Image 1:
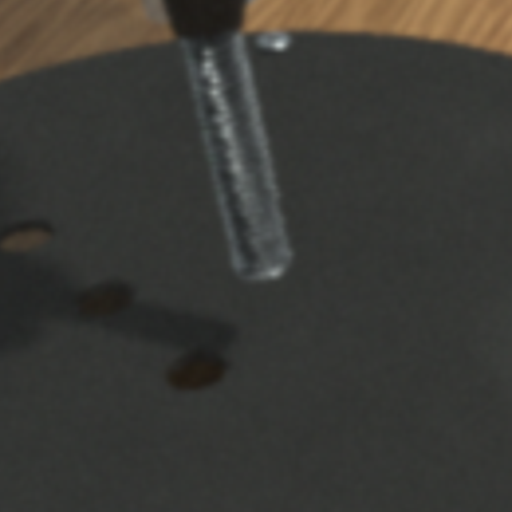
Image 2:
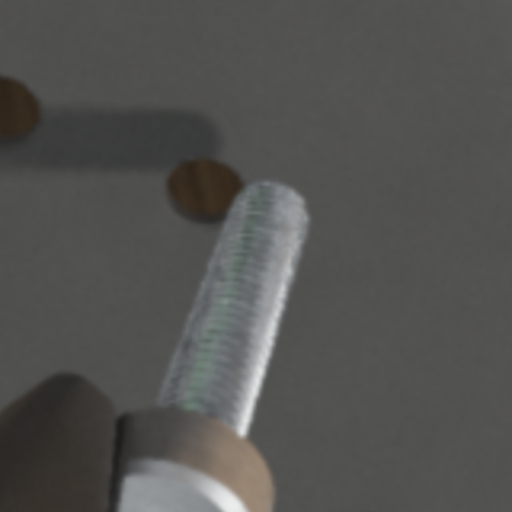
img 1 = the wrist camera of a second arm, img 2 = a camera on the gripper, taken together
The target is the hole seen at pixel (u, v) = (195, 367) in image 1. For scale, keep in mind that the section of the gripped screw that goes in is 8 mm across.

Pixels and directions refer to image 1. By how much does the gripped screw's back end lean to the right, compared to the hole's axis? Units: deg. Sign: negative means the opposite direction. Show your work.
Tip at (263, 266)
30 mm back along its center line: (218, 65)
If it were straight, that would be at (241, 72)
The difference has a component of 21.2 px to the left
At about 7.77 px/mm, that's 21.2 / 7.77 = 2.7 mm
Its back end leans asin(2.7 / 30) = 5° that way, so its tip points to the right
Answer: -5

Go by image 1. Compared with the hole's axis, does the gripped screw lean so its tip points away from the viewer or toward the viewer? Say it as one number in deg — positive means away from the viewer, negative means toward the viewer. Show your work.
If it were straight, the gripped screw would be seen about 57° from end-on
It's seen about 63° from end-on
Its back end leans 63 - 57 = 6° away from the viewer, so its tip points toward the viewer
Answer: -6

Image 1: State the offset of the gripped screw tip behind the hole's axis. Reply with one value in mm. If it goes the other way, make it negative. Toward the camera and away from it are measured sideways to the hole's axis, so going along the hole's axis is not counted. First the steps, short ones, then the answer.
Image 1: tip at (263, 266), hole at (195, 367)
Image 2: tip at (271, 213), hole at (204, 194)
Let g be the gap along the axis, d the offset away from image 1's camera, and s the offset to the right in image 1
s ≈ 11.0 mm
In image 1 it looks 11.8 mm out along the axis: 0.8 g + 0.59 d - 0.02 s = 11.8
In image 2 it looks 1.0 mm out along the axis: 0.58 g - 0.6 d - 0.55 s = 1.0
Solving: g = 13.8 mm, d = 1.6 mm
Answer: 1.6
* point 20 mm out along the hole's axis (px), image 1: (178, 246)
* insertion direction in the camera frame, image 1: [0.06, 0.89, 0.44]
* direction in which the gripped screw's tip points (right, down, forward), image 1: [0.17, 0.92, 0.35]
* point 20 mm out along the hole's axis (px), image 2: (187, 311)
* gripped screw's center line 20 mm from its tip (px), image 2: (229, 335)
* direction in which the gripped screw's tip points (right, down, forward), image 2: [0.15, -0.39, 0.91]
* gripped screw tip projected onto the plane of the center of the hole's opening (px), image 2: (277, 138)
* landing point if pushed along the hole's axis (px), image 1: (273, 348)

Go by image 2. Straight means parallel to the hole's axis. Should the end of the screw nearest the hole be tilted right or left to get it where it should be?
left

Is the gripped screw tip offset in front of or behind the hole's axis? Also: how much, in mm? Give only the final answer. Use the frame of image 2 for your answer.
8.4 mm in front
